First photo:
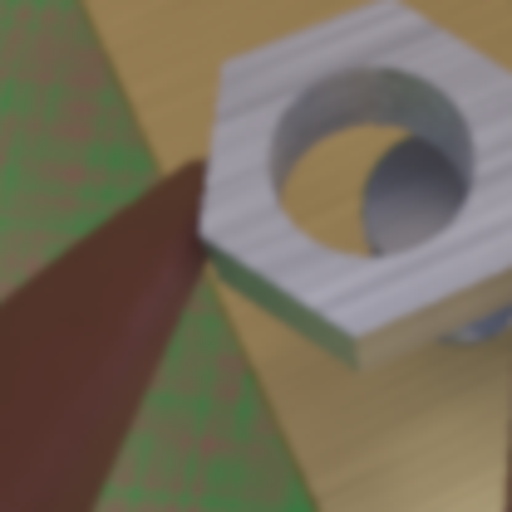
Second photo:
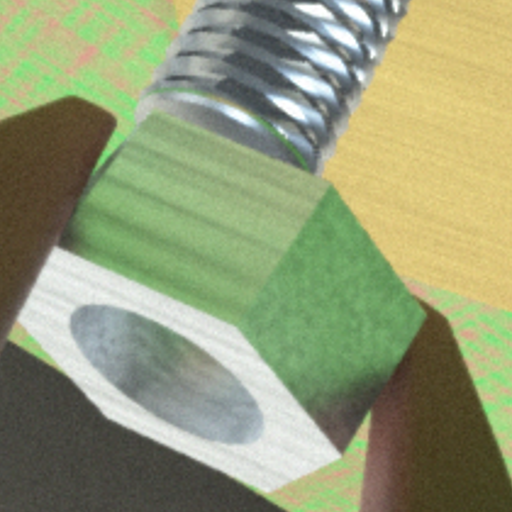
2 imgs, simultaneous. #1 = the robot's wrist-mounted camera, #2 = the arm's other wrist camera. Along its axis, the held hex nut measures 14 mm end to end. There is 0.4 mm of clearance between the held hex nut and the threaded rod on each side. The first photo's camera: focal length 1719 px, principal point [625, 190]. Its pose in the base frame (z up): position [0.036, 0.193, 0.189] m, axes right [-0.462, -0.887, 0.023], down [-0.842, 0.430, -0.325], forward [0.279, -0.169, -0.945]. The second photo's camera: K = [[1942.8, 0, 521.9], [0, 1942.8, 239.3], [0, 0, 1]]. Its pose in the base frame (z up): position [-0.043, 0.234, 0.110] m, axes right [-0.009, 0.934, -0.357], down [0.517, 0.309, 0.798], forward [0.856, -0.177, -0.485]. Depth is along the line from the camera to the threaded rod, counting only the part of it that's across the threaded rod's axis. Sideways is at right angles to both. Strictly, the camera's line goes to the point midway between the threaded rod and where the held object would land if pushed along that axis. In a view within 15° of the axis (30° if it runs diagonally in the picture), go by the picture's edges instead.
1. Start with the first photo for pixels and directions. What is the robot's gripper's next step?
Tilt the held hex nut's rear end 5° to the left, pivoting on its leading end. Shift the held hex nut 6.1 mm to the right and 1.2 mm further from the camera. Then push it straight on.
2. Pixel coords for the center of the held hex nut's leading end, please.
[375, 212]
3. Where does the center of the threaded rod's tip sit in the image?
[443, 201]
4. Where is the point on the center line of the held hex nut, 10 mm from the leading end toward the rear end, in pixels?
[373, 174]
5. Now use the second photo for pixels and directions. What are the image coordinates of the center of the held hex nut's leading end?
[259, 239]
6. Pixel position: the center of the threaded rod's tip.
[219, 158]
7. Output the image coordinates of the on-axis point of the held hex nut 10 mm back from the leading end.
[191, 339]
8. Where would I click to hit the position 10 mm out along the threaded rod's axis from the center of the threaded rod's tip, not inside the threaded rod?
[163, 259]
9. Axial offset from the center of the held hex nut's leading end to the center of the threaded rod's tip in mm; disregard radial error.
5.8 mm
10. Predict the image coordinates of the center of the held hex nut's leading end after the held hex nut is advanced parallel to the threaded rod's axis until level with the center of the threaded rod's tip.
[290, 180]
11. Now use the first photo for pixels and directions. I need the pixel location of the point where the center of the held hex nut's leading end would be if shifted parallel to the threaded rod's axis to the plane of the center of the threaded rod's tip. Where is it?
[383, 232]
